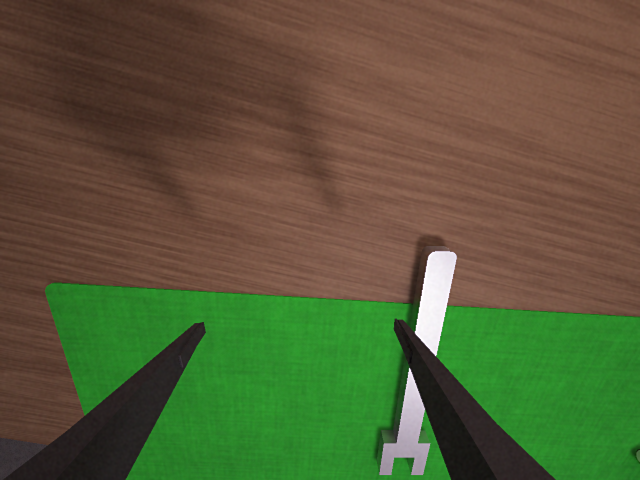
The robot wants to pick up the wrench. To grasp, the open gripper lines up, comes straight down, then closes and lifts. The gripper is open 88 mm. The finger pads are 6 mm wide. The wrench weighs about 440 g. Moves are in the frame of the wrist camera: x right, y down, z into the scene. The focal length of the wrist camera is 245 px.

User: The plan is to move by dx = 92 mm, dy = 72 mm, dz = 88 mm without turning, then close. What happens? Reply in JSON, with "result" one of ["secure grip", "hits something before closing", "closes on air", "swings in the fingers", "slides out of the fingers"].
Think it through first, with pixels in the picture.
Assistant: Open fingertips: (366, 376) and (472, 374)
Their height above the table: 6 mm
Way in: clear.
The fingers overlap it by 5 mm from their tips.
Width at the pads: 19 mm
Once gripped, the pads press on it head-on.
Weight: about 440 g
Center of mass: (414, 387), 14 mm horizontally from the middle of where it's gripped
The pads can hold that.
Answer: {"result": "secure grip"}
